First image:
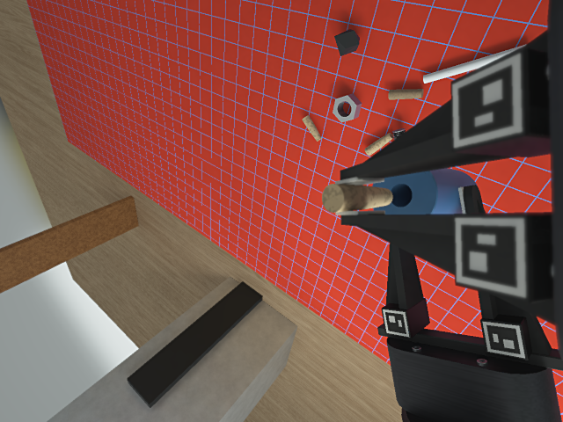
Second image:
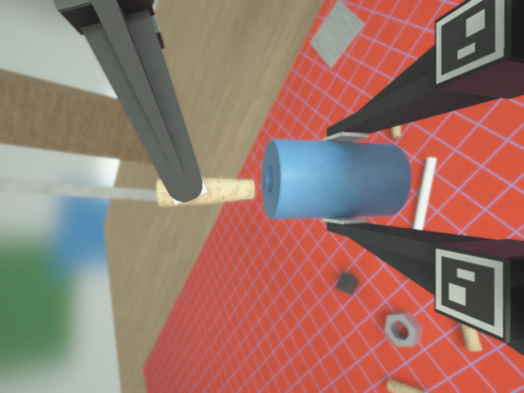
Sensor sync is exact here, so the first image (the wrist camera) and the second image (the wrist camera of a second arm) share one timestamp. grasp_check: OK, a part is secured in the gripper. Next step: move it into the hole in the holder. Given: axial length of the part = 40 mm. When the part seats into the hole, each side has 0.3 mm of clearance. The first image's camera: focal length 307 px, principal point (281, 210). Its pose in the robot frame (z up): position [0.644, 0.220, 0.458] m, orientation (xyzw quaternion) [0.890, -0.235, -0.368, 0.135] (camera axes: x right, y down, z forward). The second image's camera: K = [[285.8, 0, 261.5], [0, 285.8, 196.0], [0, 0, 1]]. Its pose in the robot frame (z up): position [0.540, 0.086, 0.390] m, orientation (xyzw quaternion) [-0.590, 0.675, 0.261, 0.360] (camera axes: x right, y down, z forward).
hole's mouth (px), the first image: (400, 195)
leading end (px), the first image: (384, 196)
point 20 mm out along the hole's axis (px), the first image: (379, 194)
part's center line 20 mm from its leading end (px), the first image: (360, 197)
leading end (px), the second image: (252, 189)
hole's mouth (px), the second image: (269, 179)
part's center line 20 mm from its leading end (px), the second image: (207, 190)
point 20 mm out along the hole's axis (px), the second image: (225, 179)
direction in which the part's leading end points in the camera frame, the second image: [0.97, -0.04, 0.25]
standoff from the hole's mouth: 8 mm
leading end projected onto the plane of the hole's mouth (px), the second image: (269, 189)
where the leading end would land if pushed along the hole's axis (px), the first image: (393, 197)
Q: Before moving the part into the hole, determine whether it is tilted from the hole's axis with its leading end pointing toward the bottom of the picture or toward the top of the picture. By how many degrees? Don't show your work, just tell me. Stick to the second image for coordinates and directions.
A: 2° up
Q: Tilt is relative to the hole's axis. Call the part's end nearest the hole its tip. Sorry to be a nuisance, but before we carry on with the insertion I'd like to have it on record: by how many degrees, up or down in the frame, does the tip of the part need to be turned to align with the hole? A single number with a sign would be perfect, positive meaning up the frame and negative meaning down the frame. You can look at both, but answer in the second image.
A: -2°
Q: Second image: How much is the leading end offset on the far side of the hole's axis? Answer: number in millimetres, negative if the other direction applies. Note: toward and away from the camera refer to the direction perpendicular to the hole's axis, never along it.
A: 0
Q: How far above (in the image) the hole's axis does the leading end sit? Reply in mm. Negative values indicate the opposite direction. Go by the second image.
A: -4
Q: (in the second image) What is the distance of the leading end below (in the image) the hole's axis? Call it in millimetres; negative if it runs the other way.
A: 4
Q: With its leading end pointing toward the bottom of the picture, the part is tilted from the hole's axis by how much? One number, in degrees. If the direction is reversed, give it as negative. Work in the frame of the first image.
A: -2
